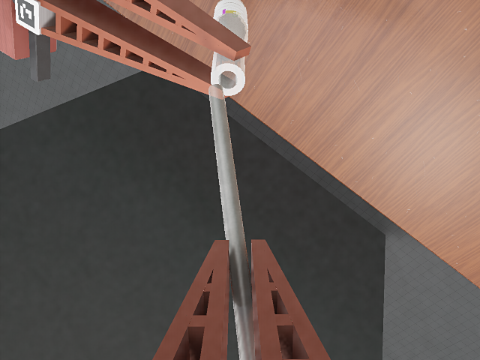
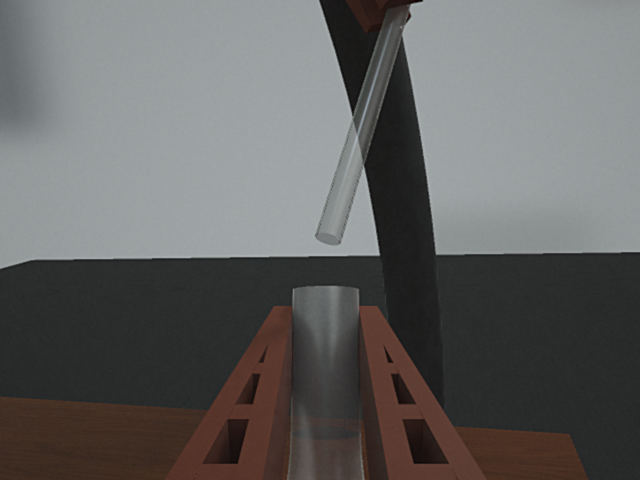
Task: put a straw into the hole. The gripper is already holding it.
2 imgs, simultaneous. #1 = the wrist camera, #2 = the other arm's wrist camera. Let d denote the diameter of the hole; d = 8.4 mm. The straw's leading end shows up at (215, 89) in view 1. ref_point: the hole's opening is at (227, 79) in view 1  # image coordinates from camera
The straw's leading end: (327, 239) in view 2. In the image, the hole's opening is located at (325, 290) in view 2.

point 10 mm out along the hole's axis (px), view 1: (227, 90)
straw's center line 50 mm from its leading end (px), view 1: (229, 194)
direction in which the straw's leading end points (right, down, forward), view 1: [-0.13, -0.84, 0.53]
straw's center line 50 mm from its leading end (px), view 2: (378, 74)
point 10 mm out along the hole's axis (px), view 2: (325, 247)
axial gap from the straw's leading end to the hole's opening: 10.9 mm
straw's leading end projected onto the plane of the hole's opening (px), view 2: (328, 287)
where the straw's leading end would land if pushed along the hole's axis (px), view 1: (217, 78)
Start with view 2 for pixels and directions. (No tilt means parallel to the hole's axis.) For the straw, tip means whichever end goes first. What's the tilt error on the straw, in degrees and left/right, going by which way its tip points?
15.7° left
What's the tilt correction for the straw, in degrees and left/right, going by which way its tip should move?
15.7° right
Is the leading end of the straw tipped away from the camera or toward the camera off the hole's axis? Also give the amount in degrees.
toward, 12.4°
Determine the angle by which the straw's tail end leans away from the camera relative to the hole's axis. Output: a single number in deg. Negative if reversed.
12.4
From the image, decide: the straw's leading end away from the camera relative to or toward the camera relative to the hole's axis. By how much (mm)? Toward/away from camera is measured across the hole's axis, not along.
toward, 4.8 mm
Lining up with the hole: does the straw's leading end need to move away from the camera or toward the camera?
away
